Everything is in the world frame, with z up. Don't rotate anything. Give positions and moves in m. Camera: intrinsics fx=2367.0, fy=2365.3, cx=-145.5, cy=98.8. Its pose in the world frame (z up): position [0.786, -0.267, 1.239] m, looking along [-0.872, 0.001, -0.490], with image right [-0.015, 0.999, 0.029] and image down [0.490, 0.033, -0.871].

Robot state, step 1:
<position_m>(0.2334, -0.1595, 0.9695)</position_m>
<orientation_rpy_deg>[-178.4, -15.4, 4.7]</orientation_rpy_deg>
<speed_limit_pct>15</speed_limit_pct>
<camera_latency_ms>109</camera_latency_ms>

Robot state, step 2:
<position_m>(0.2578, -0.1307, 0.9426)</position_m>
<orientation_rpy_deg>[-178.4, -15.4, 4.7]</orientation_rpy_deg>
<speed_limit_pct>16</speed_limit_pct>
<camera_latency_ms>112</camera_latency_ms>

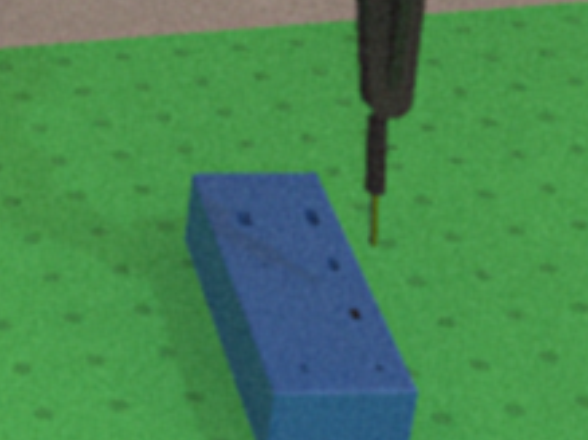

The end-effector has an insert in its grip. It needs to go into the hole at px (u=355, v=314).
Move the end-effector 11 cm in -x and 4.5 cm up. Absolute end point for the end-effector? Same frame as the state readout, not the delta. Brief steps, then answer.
Now at (0.2578, -0.1307, 0.9426)
Move by (-0.1100, 0.0000, 0.0450)
x: 0.2578 - 0.1100 = 0.1478
y: -0.1307 + 0.0000 = -0.1307
z: 0.9426 + 0.0450 = 0.9876
Final answer: (0.1478, -0.1307, 0.9876)
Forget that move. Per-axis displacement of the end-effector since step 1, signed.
(0.0244, 0.0288, -0.0269)
